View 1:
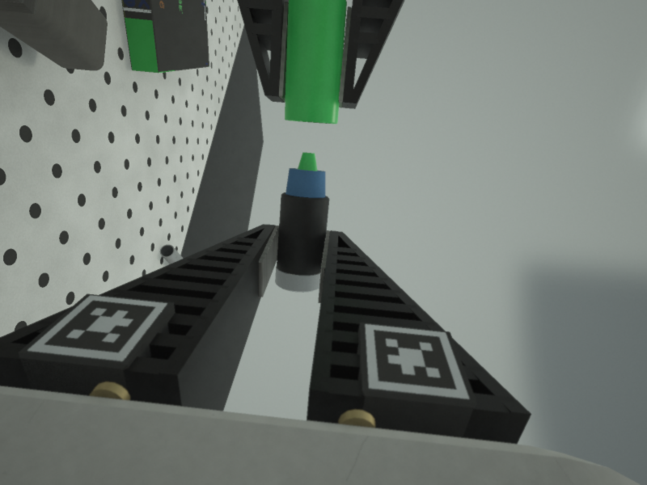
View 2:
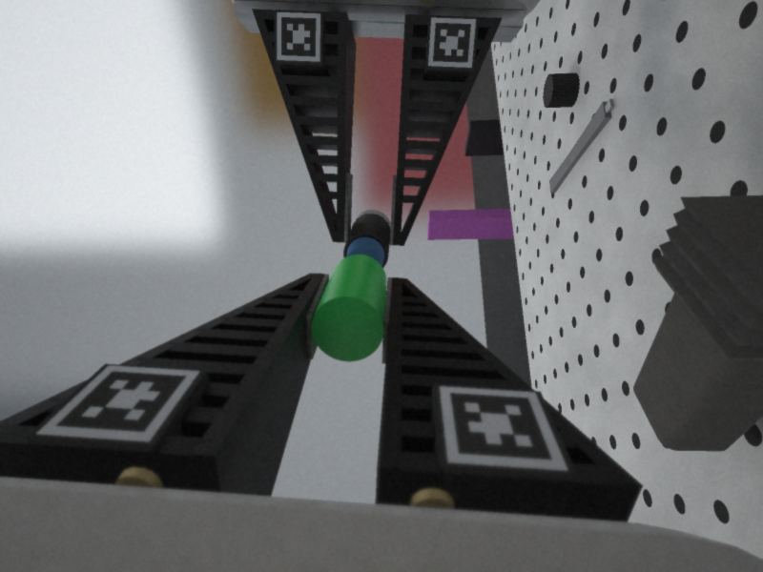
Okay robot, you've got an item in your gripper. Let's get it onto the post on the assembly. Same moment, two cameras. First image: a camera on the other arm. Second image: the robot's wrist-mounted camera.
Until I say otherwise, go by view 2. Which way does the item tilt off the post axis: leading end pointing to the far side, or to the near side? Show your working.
Leading end at (359, 280)
30 mm back along its center line: (349, 320)
If it were straight, that would be at (347, 327)
The difference has a component of 7.5 px to the near side
At about 3.32 px/mm, that's 7.5 / 3.32 = 2.3 mm
Its tail end leans asin(2.3 / 30) = 4° that way, so its leading end points to the far side
Answer: far side
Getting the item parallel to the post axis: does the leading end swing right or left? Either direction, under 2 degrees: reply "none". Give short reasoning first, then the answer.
Leading end at (359, 280)
30 mm back along its center line: (349, 320)
If it were straight, that would be at (347, 327)
The difference has a component of 0.3 px right
At about 3.85 px/mm, that's 0.3 / 3.85 = 0.1 mm
Its tail end leans asin(0.1 / 30) = 0° that way
Answer: none
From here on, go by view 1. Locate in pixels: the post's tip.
(308, 152)
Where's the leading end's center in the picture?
(311, 122)
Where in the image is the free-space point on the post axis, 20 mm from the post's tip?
(313, 90)
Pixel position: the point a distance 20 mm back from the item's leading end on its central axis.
(314, 56)
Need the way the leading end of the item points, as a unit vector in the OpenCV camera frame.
[-0.07, 0.95, 0.30]
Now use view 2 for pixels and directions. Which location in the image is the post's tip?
(362, 270)
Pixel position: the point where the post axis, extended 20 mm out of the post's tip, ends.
(355, 295)
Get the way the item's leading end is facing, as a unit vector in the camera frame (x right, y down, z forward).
[0.03, -0.35, 0.93]
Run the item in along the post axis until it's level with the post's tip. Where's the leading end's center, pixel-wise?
(362, 268)
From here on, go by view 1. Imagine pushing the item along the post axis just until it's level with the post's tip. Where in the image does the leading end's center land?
(308, 152)
